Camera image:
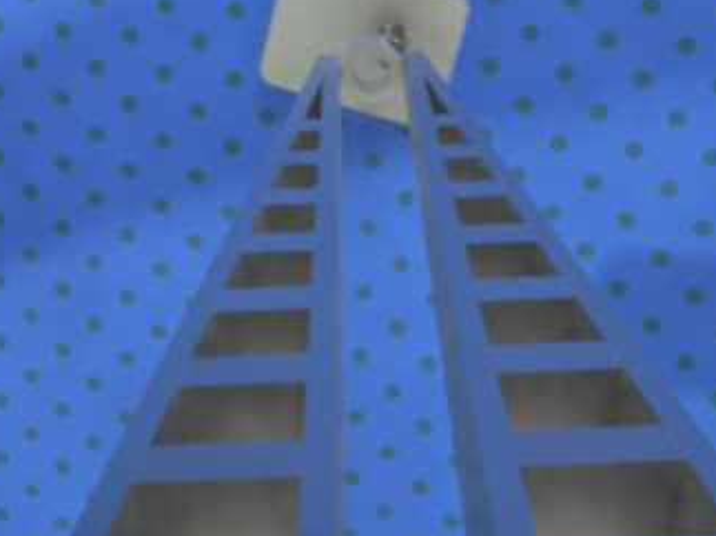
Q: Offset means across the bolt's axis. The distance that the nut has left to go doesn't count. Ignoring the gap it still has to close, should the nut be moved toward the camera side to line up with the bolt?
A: Yes
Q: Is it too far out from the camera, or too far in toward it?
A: Too far out from the camera, 1 mm.
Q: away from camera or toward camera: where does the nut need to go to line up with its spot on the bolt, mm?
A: toward camera, 1 mm
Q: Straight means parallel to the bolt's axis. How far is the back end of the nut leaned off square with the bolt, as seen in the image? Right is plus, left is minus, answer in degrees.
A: 7°
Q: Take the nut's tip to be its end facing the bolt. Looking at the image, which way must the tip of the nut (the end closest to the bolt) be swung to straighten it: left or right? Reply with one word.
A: right
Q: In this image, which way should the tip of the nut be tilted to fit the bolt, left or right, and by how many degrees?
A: Right, 7 degrees
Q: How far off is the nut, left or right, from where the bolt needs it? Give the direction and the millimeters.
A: 4 mm left
